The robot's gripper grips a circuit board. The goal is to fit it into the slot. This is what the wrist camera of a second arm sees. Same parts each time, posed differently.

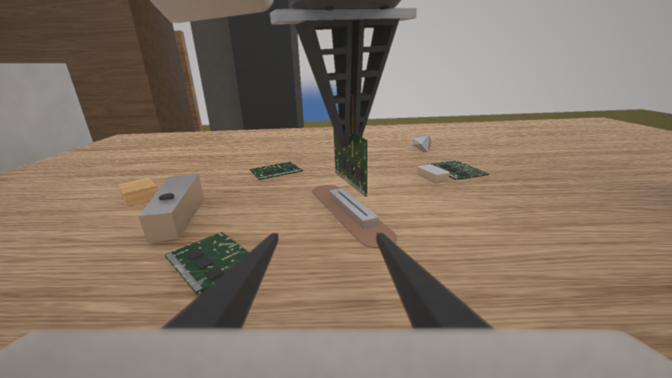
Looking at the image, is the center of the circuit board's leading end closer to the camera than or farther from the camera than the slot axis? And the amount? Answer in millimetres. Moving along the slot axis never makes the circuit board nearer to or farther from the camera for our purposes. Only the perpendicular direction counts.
Closer, 7.7 mm

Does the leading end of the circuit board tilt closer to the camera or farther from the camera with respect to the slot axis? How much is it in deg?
Farther, 2°

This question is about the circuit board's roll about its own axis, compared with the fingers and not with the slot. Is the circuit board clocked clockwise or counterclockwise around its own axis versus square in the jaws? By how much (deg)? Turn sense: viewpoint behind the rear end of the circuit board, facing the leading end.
0°
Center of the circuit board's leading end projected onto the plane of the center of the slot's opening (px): (350, 206)

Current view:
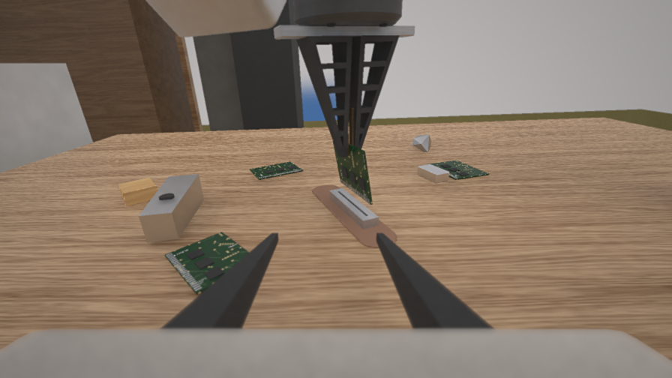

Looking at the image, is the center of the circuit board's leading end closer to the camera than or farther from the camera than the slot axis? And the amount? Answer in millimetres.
Closer, 5.2 mm

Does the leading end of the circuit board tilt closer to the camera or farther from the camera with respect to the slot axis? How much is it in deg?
Farther, 4°

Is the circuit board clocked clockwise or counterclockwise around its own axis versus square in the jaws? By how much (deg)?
0°
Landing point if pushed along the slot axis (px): (355, 205)
